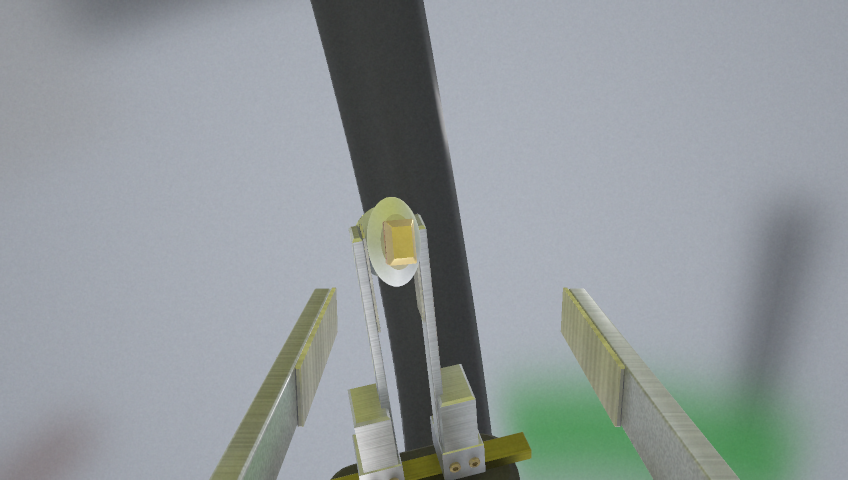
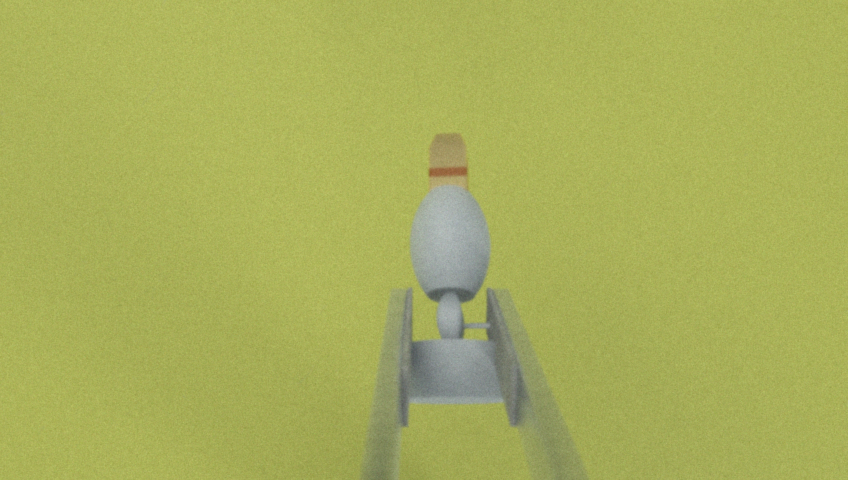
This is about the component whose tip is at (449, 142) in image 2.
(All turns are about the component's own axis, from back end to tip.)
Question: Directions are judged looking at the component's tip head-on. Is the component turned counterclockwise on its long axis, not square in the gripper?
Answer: No
